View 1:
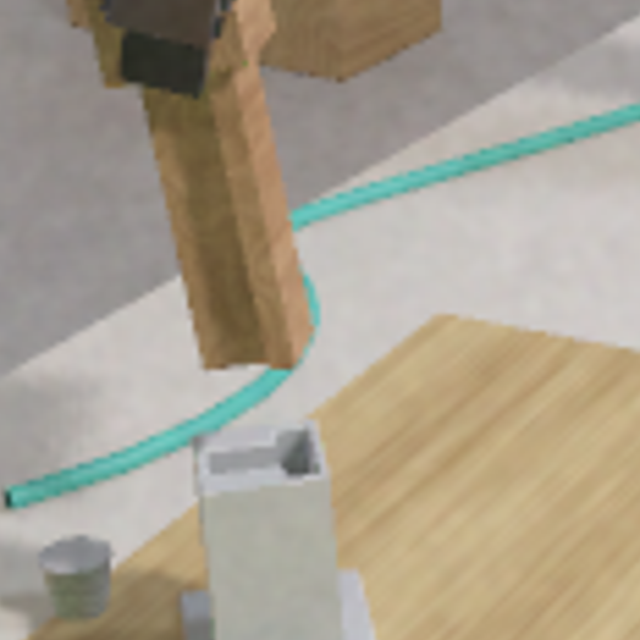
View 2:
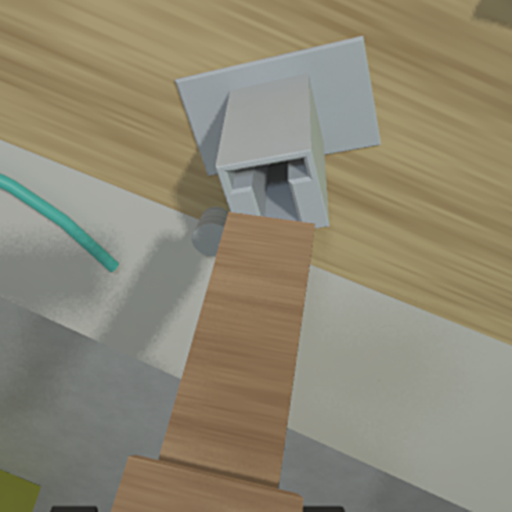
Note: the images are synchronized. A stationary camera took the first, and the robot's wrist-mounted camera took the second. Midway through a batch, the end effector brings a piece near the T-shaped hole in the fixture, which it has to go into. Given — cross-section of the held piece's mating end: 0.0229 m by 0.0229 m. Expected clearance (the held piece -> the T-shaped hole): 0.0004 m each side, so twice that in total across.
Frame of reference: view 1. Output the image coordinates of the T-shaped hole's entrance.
[258, 454]
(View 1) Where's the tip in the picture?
[256, 357]
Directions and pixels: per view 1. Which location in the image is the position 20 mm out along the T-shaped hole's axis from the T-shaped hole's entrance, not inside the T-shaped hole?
[250, 377]
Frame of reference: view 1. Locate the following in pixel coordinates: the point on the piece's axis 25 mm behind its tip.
[234, 253]
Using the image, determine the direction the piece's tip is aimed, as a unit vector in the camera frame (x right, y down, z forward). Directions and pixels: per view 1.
[0.18, 0.94, 0.28]
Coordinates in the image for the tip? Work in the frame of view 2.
[270, 245]
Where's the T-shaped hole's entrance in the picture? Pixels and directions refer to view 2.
[273, 197]
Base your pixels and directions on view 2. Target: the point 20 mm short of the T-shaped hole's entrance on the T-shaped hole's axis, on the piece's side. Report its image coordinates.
[271, 238]
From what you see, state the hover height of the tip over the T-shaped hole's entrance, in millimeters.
25
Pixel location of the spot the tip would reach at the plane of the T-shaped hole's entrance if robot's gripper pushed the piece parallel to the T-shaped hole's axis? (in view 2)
[272, 192]
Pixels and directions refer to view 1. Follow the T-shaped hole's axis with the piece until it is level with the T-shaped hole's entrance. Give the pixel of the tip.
[266, 454]
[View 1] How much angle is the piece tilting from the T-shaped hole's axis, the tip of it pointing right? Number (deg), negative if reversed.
6
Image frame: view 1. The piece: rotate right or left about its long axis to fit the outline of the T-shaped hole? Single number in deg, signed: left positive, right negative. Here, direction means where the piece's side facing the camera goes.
-16
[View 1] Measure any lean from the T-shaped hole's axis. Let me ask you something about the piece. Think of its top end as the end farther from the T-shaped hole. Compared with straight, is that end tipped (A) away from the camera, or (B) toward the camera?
A
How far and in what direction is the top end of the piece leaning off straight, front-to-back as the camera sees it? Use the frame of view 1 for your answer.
8° away from the camera
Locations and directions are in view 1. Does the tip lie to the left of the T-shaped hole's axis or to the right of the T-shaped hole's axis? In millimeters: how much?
2 mm right
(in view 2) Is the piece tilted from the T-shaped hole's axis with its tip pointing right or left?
right
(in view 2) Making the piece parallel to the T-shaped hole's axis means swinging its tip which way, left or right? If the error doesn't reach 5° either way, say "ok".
left
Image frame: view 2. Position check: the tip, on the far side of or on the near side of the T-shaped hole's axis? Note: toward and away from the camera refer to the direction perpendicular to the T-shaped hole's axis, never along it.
near side
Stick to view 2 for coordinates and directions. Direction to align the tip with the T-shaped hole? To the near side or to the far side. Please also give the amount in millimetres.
2 mm to the far side
